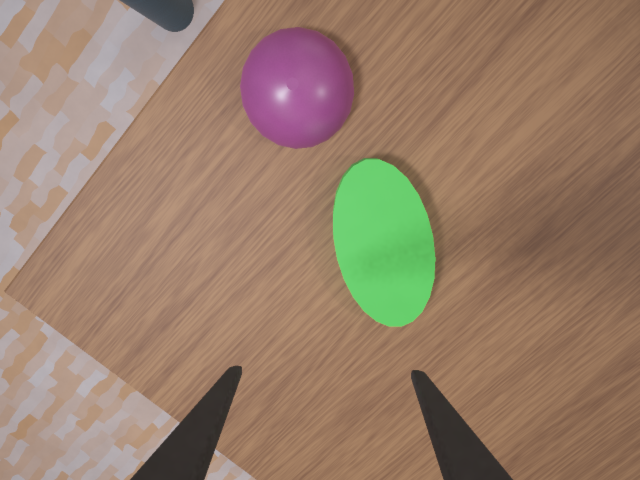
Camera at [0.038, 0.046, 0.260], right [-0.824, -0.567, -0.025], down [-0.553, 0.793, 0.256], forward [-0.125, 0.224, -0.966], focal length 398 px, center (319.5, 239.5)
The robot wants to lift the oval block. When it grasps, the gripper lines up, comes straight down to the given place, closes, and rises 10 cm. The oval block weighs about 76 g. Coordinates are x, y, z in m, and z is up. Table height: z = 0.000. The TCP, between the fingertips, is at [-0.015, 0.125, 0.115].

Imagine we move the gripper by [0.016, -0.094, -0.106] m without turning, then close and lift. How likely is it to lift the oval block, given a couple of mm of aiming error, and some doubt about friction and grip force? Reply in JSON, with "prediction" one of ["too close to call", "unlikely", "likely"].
{"prediction": "unlikely"}

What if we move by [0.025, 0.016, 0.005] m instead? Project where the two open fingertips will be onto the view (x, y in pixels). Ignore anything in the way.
[165, 373] and [338, 377]

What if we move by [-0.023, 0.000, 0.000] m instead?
[289, 398] and [455, 403]

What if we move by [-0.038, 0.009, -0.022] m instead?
[308, 398] and [453, 401]

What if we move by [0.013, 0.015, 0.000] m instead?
[197, 379] and [364, 383]

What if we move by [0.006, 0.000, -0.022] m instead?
[241, 336] and [391, 340]

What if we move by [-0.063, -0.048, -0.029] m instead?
[418, 331] and [566, 334]

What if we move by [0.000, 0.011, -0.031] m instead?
[244, 350] and [385, 353]
